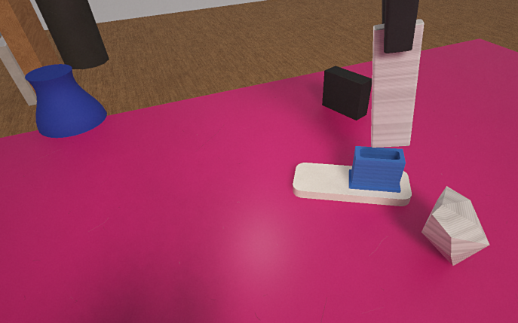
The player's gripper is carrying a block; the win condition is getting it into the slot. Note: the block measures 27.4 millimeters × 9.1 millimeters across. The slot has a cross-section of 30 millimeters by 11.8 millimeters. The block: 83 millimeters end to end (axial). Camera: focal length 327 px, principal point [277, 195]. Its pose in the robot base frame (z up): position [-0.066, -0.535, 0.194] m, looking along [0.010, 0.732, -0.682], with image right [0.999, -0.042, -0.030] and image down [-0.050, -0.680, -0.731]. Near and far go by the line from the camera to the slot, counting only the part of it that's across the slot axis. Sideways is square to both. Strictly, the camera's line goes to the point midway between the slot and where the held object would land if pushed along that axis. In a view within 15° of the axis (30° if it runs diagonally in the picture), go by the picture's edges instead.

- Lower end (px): [389, 143]
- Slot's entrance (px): [379, 154]
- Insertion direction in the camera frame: [0.03, 0.73, 0.68]
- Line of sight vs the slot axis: 55.5°
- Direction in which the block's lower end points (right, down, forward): [0.17, 0.73, 0.66]
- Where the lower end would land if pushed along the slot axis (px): [387, 154]
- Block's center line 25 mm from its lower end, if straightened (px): [397, 113]
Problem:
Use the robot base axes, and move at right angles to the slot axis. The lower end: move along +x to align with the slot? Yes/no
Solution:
No
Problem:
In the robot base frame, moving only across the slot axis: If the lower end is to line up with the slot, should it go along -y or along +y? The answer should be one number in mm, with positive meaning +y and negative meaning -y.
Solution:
1
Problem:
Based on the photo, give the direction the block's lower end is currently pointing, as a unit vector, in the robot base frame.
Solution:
[0.14, -0.02, -0.99]
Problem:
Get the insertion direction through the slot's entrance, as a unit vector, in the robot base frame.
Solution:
[0.00, 0.00, -1.00]
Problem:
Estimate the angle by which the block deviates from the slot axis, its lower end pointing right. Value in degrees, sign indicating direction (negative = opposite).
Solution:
7.9
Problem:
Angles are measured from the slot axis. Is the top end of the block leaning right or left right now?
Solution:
Left
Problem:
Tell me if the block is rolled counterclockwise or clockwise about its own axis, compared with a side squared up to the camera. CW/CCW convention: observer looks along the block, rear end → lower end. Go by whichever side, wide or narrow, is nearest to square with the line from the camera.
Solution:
Counterclockwise
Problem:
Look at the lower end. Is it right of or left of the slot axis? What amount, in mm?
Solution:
6 mm right
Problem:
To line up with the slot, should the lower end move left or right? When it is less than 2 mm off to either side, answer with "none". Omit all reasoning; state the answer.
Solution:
Left
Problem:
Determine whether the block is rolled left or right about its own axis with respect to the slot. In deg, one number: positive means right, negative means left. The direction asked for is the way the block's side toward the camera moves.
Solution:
0.0
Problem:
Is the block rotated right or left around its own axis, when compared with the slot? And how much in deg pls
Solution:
0.0°
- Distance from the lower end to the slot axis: 6 mm
